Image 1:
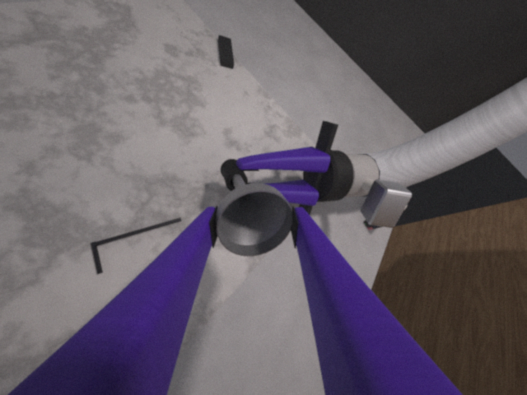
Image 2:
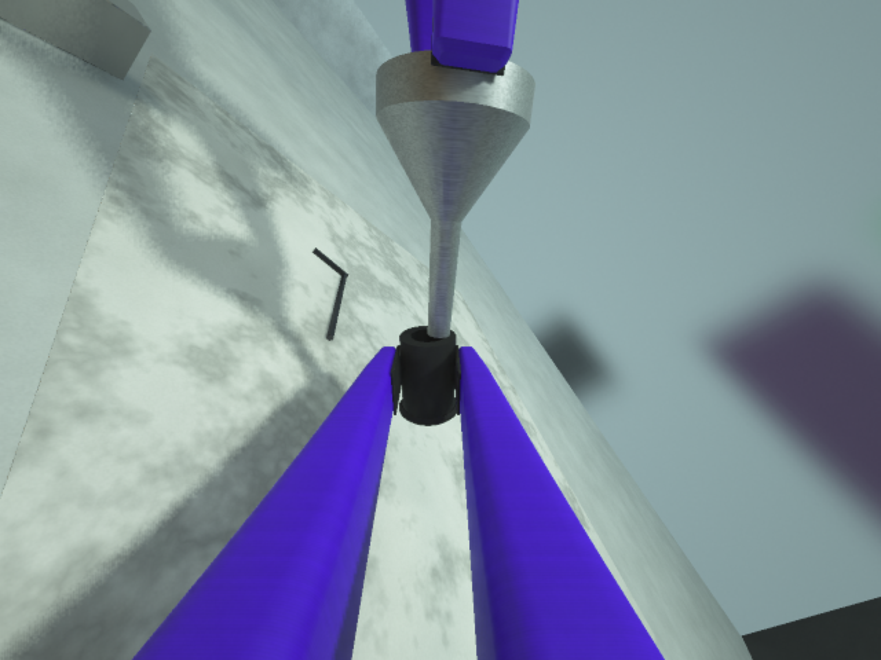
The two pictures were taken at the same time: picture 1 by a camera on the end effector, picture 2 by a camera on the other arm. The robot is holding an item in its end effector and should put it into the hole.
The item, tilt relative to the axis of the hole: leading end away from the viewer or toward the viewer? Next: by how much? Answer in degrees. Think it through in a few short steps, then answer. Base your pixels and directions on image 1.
Leading end at x=237, y=178
50 mm back along its center line: x=247, y=203
If it were straight, that would be at x=249, y=207
The difference has a component of 4.1 px toward the viewer
At about 1.15 px/mm, that's 4.1 / 1.15 = 3.6 mm
Its back end leans asin(3.6 / 50) = 4° that way, so its leading end points away from the viewer
Final answer: away, 4°
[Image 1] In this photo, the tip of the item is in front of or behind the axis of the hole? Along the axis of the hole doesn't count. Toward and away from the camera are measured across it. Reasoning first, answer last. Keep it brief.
Image 1: leading end at x=237, y=178, hole at x=236, y=182
Image 2: leading end at x=438, y=333, hole at x=427, y=335
Let g be the gap along the axis, d the offset away from image 1's camera, and s the offset to the right in image 1
s ≈ 1.4 mm
In image 1 it looks -3.2 mm out along the axis: 0.46 g + 0.89 d - 0.01 s = -3.2
In image 2 it looks 0.5 mm out along the axis: 0.93 g - 0.15 d - 0.35 s = 0.5
Solving: g = 0.4 mm, d = -3.8 mm
Final answer: in front
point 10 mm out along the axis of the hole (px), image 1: x=238, y=187
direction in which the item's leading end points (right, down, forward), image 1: [-0.27, -0.44, 0.86]
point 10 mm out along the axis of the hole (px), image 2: x=427, y=309
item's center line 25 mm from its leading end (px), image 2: x=443, y=266
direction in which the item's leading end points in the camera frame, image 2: [-0.07, 0.94, 0.33]
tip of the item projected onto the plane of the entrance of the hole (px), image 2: x=438, y=334
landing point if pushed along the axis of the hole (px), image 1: x=236, y=178
